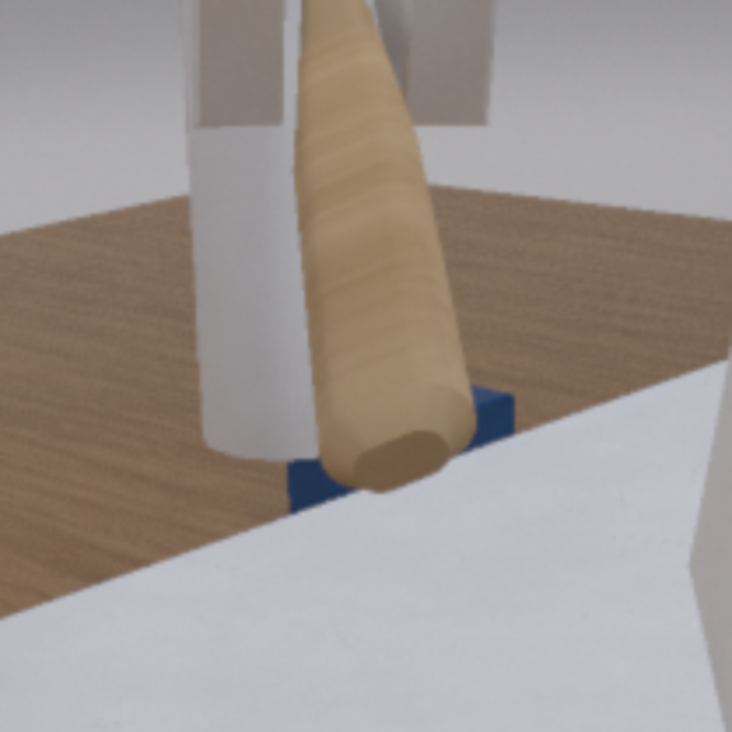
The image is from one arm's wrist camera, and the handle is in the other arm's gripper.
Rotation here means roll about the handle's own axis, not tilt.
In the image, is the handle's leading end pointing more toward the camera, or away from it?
Toward

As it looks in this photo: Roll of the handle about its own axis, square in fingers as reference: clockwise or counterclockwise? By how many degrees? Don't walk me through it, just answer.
Counterclockwise, 25.4°

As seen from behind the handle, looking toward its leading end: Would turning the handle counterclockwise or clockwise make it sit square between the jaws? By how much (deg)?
Counterclockwise, 25.4°
